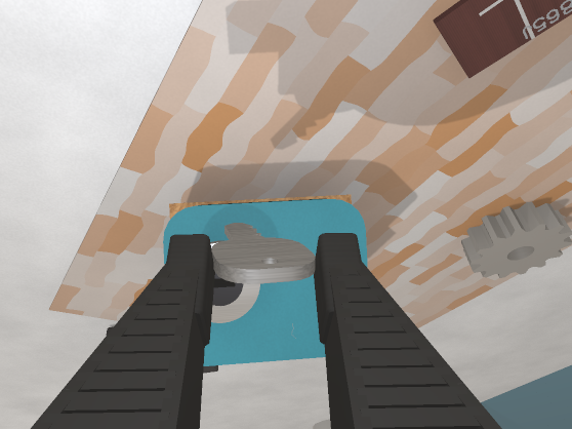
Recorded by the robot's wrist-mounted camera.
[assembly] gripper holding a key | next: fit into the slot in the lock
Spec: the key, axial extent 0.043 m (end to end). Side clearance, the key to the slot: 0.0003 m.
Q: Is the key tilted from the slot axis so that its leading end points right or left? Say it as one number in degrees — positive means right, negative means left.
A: -12
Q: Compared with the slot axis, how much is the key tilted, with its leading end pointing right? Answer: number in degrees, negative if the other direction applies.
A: -12
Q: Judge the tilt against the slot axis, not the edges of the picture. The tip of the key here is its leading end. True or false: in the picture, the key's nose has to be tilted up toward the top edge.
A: False
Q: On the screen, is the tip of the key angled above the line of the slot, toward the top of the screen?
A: Yes
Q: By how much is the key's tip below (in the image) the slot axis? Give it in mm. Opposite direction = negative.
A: -18.5
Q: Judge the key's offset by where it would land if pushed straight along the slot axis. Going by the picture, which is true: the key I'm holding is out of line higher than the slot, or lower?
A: higher
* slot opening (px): (220, 282)
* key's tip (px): (237, 226)
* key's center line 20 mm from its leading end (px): (251, 244)
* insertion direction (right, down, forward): [-0.07, 0.00, 1.00]
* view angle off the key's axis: 18 degrees
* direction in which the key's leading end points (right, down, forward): [-0.27, -0.18, 0.95]
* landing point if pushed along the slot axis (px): (237, 225)
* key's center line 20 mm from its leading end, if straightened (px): (236, 231)
